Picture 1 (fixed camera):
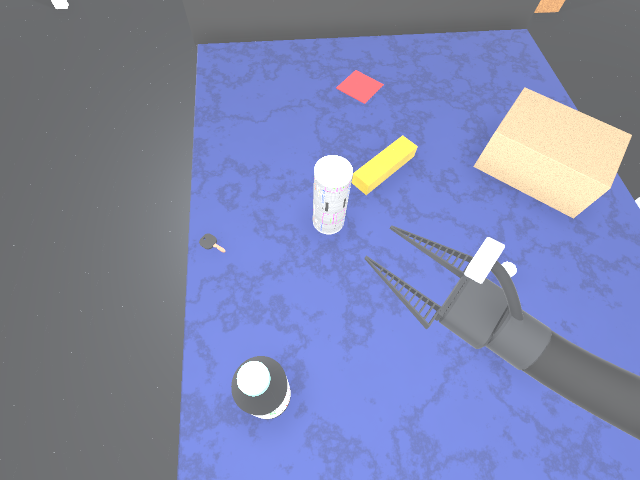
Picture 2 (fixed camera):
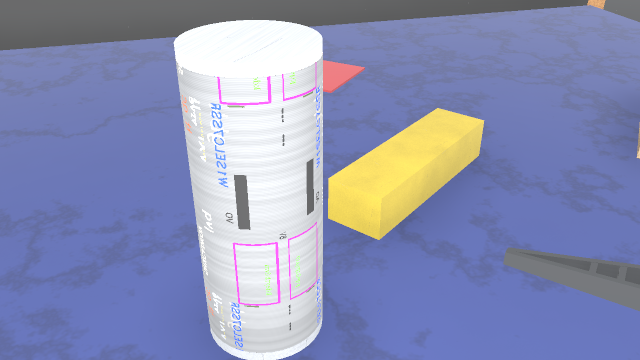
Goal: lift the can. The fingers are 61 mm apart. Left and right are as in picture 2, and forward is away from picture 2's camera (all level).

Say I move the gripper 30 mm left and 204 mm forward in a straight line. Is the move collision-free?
Yes
